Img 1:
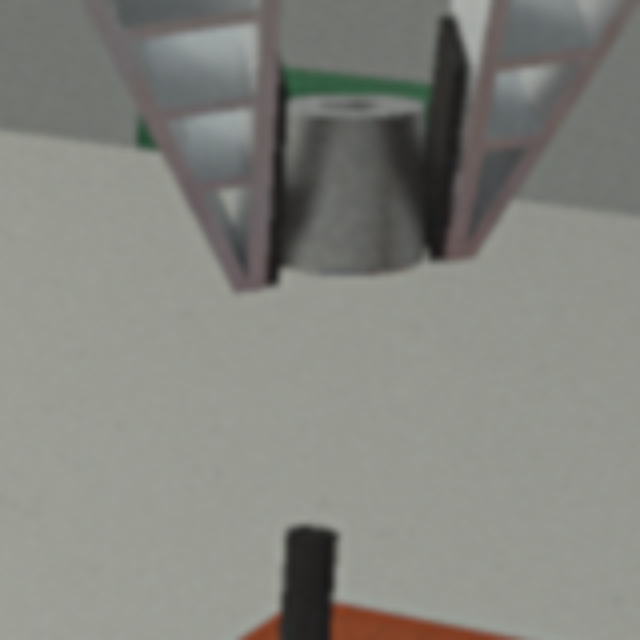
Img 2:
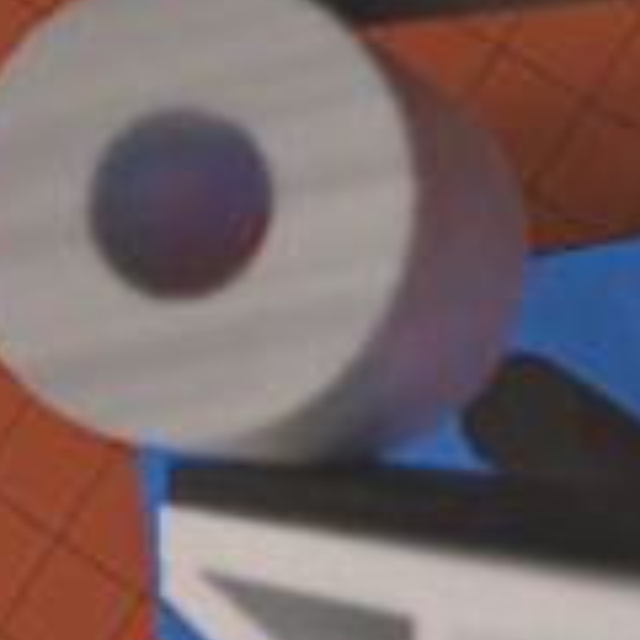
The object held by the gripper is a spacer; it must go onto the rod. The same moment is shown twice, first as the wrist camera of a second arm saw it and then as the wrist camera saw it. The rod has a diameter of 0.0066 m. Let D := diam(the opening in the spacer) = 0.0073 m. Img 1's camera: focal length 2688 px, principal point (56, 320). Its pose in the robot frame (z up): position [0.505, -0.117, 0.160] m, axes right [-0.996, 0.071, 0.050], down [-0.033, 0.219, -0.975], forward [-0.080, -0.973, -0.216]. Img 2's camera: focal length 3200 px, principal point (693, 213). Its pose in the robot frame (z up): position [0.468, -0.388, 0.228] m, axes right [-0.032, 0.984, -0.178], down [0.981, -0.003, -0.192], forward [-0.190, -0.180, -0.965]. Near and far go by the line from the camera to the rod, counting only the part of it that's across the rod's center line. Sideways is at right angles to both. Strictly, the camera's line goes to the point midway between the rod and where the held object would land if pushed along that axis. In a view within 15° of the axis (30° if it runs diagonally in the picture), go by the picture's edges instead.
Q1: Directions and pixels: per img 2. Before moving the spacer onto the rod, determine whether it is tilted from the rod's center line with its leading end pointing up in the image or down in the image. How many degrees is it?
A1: Up, 3.5 deg
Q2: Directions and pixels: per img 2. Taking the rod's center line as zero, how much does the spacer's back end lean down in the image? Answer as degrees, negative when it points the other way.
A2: 3.5
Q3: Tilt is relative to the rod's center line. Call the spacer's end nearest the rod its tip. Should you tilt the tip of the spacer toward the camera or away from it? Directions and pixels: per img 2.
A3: toward
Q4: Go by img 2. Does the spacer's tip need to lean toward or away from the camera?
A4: It needs to lean toward the camera.
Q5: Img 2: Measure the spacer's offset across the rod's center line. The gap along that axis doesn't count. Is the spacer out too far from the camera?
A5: Yes
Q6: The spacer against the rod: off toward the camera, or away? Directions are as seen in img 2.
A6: away
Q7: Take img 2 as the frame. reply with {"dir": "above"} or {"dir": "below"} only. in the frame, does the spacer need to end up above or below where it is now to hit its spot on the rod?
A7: {"dir": "below"}
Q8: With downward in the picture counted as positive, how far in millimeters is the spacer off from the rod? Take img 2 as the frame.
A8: -1.6 mm
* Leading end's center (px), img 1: (348, 261)
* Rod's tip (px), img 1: (312, 532)
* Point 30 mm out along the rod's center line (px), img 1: (330, 292)
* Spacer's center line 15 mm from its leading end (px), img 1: (349, 137)
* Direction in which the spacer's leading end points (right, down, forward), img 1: [0.02, 0.98, 0.22]
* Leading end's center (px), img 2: (328, 258)
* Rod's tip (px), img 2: (518, 412)
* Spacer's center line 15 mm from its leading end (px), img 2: (213, 216)
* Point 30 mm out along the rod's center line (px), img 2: (359, 321)
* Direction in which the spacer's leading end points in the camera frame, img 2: [0.18, 0.12, 0.98]
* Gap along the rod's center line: 0.0337 m
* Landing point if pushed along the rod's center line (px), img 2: (512, 373)
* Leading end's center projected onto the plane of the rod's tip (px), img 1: (328, 532)
